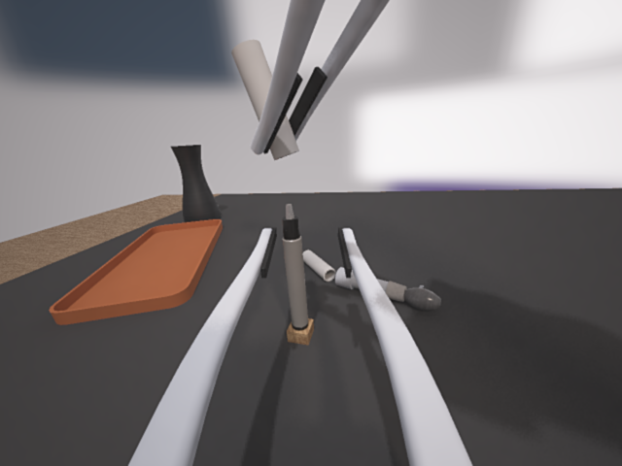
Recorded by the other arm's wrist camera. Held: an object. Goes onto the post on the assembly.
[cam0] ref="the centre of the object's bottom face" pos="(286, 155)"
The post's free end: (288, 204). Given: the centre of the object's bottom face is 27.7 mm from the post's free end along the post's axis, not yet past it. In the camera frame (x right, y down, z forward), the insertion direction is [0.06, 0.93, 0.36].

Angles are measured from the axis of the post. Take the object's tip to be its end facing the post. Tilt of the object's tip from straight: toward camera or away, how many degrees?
Toward, 4.2°

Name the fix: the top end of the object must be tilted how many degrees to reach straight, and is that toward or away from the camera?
4.2 degrees toward the camera

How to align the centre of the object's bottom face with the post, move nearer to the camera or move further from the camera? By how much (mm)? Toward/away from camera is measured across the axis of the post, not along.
Unclear from this view: probably between 3.0 mm nearer and 8.0 mm further. I'd look again from closer, or from another side.

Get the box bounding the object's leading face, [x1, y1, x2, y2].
[274, 150, 299, 160]

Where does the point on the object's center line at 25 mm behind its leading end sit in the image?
(268, 106)

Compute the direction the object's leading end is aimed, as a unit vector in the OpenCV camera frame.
[0.34, 0.89, 0.30]

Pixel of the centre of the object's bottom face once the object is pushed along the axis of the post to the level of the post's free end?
(291, 206)

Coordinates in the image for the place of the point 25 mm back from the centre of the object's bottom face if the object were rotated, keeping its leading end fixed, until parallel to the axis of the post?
(281, 102)
